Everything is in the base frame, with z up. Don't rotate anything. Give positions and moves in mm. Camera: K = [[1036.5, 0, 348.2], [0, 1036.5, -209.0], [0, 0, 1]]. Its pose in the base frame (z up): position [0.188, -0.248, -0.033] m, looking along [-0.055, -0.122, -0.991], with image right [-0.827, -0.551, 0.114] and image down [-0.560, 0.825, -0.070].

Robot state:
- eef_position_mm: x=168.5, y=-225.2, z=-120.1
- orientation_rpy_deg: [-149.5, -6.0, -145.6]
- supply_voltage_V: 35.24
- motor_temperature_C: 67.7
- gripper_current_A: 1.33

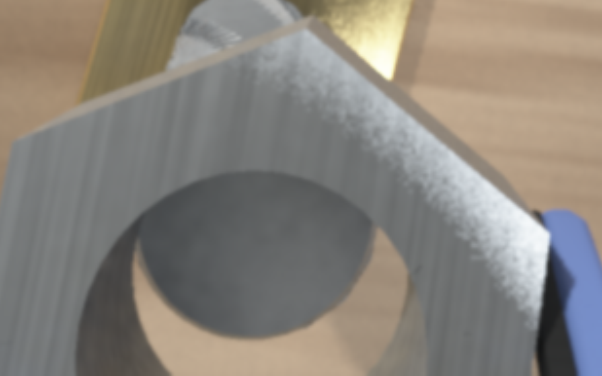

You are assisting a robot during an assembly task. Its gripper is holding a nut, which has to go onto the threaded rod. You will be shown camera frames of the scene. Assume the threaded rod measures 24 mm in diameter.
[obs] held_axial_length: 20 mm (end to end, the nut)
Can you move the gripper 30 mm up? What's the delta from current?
x=0.0, y=0.0, z=30.0

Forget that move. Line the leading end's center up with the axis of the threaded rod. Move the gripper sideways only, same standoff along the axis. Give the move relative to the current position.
x=2.8, y=-2.1, z=0.0
